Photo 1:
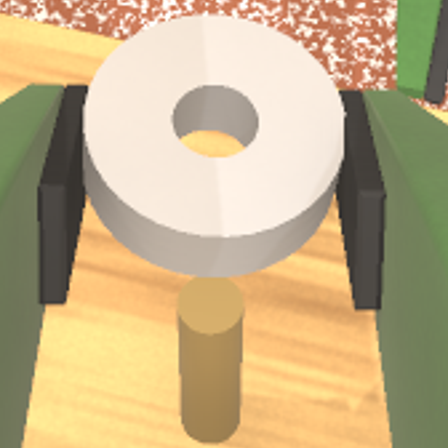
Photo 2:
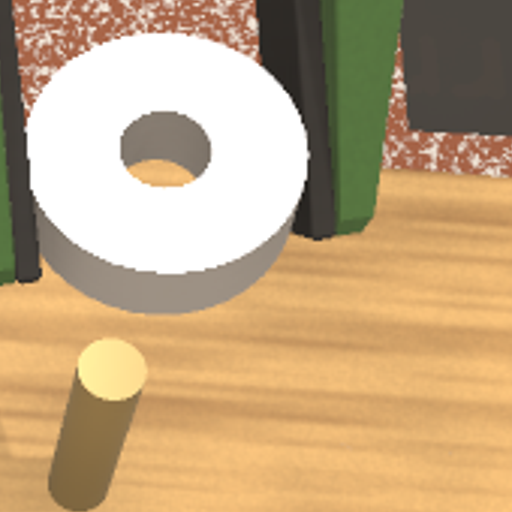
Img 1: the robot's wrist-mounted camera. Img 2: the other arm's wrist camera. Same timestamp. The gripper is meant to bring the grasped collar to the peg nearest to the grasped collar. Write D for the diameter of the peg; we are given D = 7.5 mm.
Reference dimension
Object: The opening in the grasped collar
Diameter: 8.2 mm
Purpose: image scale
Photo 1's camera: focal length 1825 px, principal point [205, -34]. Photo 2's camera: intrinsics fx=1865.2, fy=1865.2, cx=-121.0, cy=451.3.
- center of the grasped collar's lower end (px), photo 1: [209, 165]
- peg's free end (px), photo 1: [210, 303]
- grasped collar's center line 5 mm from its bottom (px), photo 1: [213, 137]
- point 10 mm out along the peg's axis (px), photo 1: [210, 260]
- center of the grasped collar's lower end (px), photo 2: [157, 197]
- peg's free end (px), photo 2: [112, 369]
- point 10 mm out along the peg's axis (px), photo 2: [125, 324]
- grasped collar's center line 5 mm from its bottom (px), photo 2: [162, 167]
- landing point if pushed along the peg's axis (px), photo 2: [110, 358]
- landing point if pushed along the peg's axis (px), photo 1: [209, 314]

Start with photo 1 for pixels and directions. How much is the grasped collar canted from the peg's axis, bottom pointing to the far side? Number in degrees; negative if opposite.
0

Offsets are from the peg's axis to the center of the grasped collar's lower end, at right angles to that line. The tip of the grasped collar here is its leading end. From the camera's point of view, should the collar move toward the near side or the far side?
Toward the far side.

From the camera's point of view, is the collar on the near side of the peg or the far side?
The near side.

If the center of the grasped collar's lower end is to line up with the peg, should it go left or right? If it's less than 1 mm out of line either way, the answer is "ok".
ok
